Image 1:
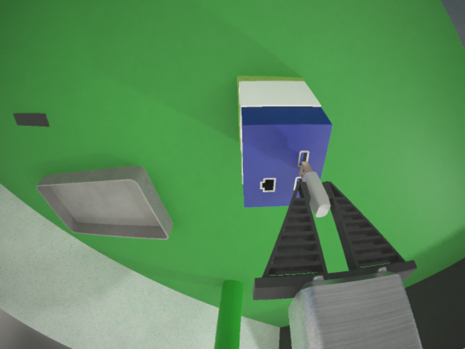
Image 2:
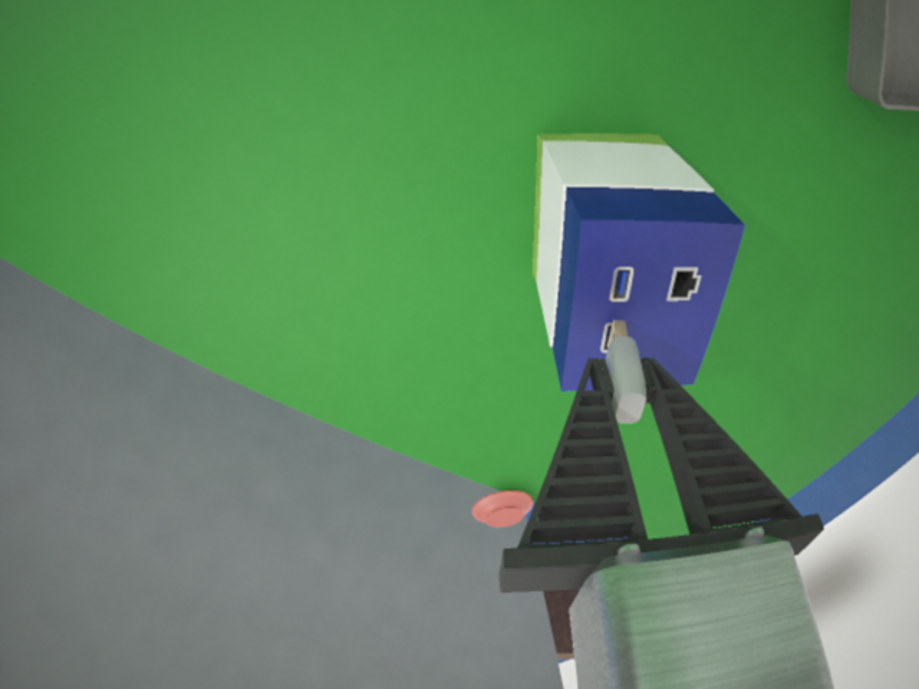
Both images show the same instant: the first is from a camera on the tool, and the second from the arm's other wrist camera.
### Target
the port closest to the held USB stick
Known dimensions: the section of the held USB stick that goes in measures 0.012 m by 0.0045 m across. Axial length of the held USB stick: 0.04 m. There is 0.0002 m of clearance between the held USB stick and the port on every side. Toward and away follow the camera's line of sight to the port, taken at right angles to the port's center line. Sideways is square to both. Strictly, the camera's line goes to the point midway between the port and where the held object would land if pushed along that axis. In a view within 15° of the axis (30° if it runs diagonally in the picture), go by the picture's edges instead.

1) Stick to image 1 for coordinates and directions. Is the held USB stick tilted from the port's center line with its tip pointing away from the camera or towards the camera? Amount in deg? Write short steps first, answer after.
If it were straight, the held USB stick would be seen about 42° from end-on
It's seen about 49° from end-on
Its tail end leans 49 - 42 = 7° away from the camera, so its tip points towards the camera
So: 7° towards
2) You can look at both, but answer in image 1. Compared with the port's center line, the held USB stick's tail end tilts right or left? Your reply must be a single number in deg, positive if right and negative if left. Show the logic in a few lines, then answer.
Tip at [303, 167]
30 mm back along its center line: [317, 198]
If it were straight, that would be at [312, 197]
The difference has a component of 4.3 px right
At about 1.52 px/mm, that's 4.3 / 1.52 = 2.8 mm
Its tail end leans asin(2.8 / 30) = 5° that way, so its tip points left
So: 5
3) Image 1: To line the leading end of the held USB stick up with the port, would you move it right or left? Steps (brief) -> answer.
Tip at [303, 167], port at [303, 159]
Gap along the axis ≈ 3.6 mm
Pushed straight in, it lands at [302, 164]
Its miss has a component of 2.8 px left
Scale that way ≈ 1.35 px/mm
Offset = 2.8 / 1.35 = 2.1 mm
So: right
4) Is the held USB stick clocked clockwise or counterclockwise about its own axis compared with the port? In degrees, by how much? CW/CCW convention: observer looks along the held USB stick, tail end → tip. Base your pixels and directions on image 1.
3° clockwise
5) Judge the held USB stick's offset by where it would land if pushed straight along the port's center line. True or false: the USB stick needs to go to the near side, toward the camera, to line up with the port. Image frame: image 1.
True
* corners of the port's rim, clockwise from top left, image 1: [301, 152], [307, 152], [305, 165], [299, 165]
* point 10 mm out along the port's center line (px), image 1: [306, 167]
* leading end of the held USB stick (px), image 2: [616, 333]
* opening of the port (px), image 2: [611, 337]
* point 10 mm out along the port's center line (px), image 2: [617, 355]
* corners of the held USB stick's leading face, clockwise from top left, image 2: [613, 319], [625, 320], [618, 346], [607, 345]
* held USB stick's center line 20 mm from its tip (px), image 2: [622, 367]
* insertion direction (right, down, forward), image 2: [0.00, -0.66, 0.76]
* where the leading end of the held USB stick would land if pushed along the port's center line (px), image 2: [613, 327]
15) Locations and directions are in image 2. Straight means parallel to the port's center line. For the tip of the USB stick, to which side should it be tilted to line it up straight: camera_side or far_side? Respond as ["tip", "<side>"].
["tip", "camera_side"]
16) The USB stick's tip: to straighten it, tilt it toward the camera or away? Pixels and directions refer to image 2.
Toward, by 7°.
